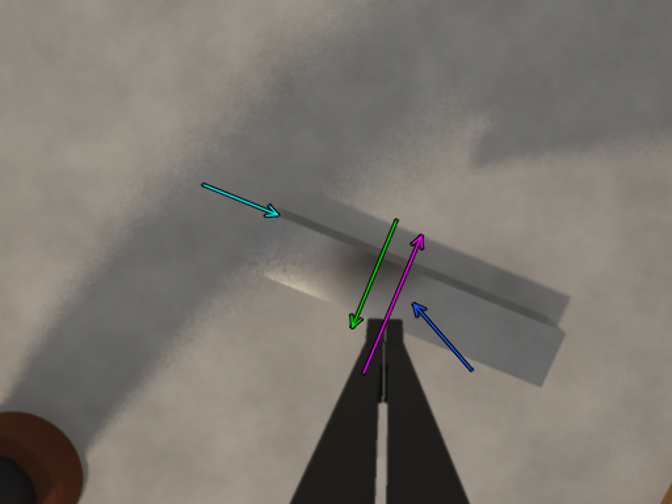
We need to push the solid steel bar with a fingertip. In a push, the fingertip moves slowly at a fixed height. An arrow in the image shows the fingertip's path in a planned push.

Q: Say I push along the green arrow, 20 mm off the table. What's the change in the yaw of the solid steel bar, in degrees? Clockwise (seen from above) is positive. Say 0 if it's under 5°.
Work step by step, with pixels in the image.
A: The push goes from (396, 220) to (352, 326).
In the image, it goes mostly down.
The center of mass is at (404, 293).
The push's line passes left of the center of mass.
Pushing down, left of the center of mass, turns it counterclockwise.
Answer: -34
